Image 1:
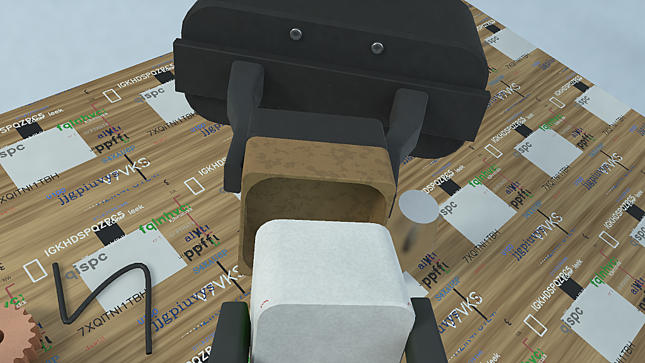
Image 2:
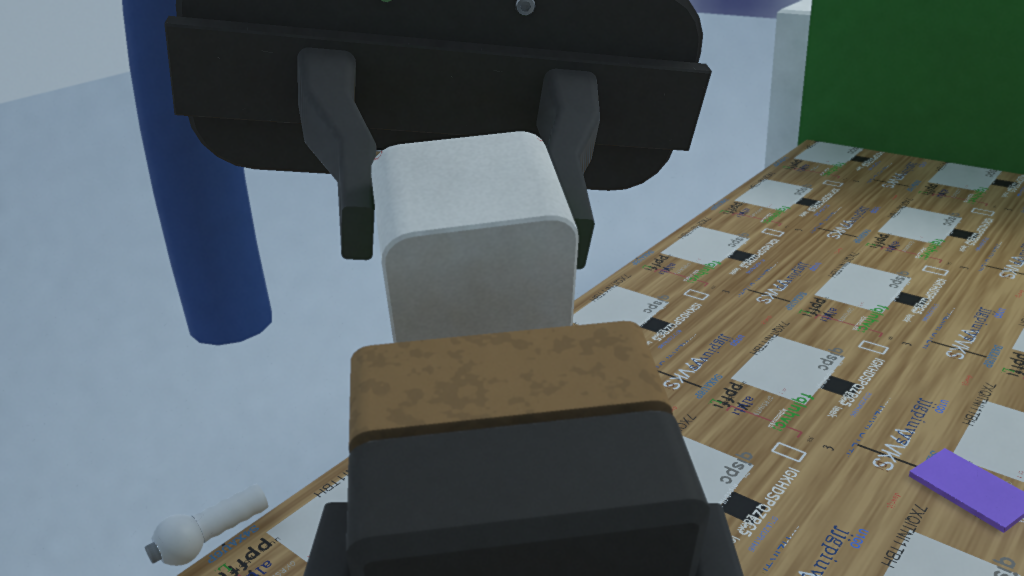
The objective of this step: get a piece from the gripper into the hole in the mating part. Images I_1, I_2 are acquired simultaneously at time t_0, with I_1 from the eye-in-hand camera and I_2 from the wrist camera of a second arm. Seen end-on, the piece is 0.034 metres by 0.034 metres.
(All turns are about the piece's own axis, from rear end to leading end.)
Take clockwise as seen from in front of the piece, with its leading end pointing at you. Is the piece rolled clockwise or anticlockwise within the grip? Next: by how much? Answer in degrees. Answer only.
9° anticlockwise
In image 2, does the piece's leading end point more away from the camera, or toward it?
Toward
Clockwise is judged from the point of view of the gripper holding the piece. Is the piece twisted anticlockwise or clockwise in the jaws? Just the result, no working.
Clockwise
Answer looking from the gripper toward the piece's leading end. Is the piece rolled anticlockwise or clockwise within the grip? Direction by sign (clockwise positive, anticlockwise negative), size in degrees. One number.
9
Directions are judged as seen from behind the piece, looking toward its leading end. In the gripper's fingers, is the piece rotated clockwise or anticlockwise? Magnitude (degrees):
9° clockwise
